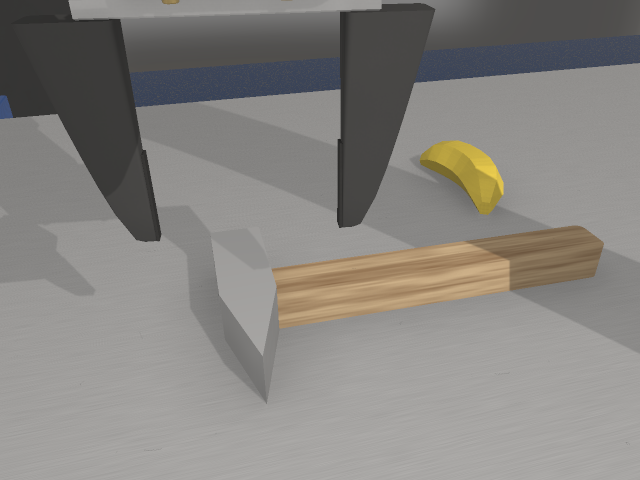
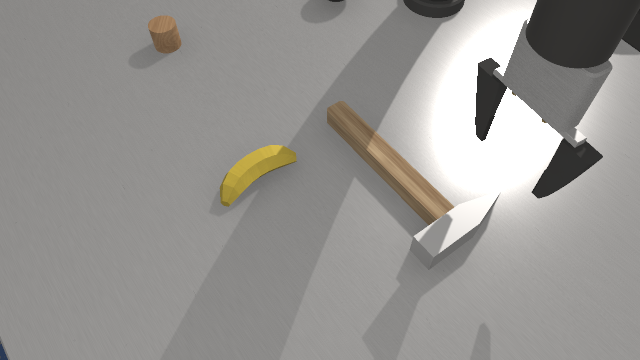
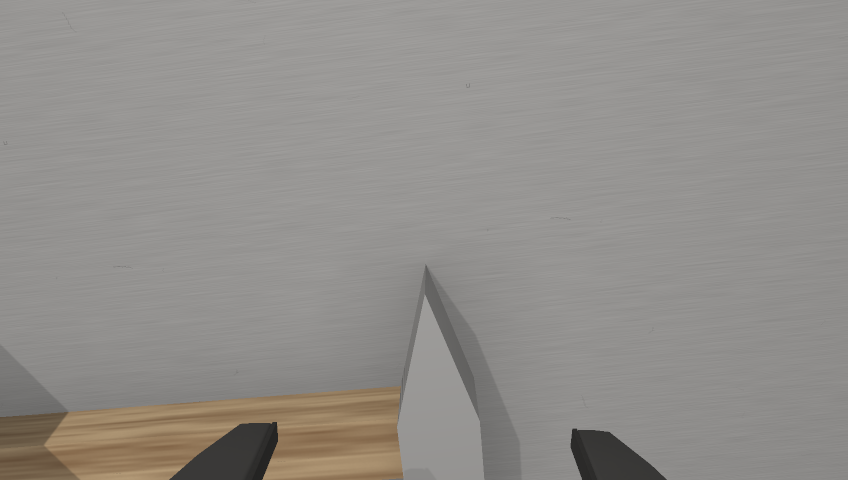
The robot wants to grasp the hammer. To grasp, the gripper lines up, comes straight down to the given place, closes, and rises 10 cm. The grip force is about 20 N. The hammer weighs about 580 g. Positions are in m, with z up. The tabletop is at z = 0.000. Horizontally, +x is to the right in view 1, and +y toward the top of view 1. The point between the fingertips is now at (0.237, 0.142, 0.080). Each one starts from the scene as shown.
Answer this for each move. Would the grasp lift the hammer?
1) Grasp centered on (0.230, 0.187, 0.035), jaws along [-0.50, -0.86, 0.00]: No.
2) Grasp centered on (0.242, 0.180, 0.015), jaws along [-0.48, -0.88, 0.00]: No.
